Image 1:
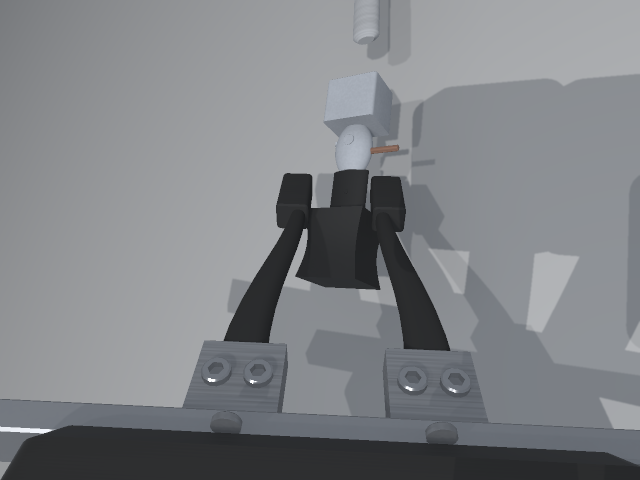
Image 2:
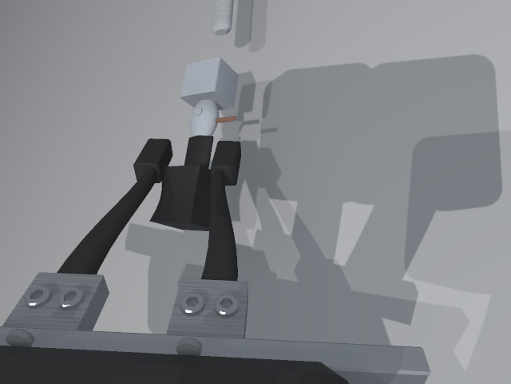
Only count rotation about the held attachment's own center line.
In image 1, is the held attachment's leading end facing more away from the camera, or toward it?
Away

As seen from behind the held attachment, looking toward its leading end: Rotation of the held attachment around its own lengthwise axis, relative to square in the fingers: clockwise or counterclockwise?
Counterclockwise
